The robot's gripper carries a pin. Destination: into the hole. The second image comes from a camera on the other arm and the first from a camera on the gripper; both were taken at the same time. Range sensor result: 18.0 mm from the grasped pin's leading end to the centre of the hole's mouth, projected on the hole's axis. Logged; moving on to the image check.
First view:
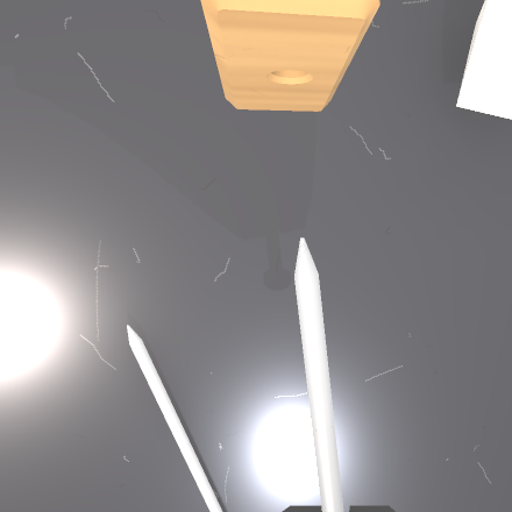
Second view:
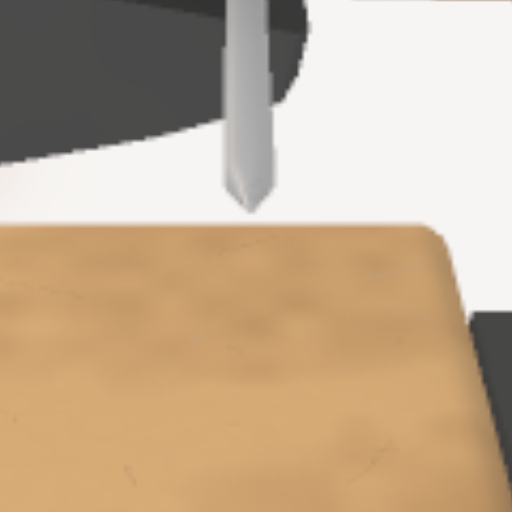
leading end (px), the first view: (302,237)
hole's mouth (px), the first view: (289,77)
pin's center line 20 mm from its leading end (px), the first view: (317,377)
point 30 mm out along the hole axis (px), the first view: (303,334)
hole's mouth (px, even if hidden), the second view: (112,353)
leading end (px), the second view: (250,210)
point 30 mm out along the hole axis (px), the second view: (135,113)
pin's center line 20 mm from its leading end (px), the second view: (247,96)
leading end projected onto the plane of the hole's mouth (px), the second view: (256,371)
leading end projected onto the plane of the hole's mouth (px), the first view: (294,95)
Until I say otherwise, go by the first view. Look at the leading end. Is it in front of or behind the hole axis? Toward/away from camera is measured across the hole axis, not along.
behind
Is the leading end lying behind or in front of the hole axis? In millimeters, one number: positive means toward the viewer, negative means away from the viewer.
-7.6
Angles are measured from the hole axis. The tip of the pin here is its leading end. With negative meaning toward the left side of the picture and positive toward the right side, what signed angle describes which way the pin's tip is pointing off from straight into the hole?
-3°
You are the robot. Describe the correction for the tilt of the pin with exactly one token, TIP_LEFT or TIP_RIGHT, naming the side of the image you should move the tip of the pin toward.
TIP_RIGHT
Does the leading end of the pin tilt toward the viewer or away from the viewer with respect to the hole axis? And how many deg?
1° toward
